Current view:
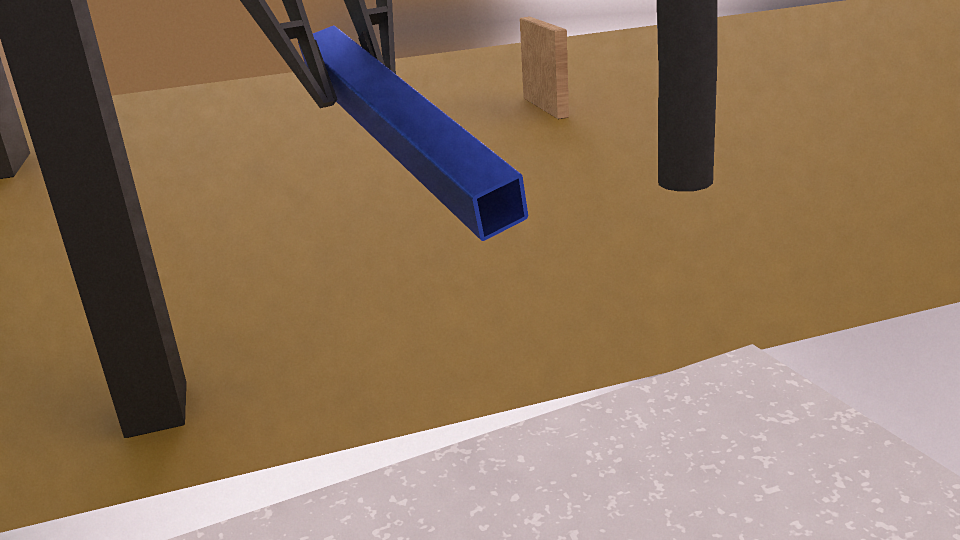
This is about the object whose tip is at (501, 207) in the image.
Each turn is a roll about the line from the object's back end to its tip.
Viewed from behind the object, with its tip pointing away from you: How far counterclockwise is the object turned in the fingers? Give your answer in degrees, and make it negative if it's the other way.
-13
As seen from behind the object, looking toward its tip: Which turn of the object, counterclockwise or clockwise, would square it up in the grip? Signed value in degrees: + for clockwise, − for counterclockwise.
-13
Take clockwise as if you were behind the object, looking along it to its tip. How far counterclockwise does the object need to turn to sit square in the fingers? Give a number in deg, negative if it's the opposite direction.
+13
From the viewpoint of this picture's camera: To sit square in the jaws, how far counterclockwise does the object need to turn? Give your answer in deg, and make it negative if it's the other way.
-13
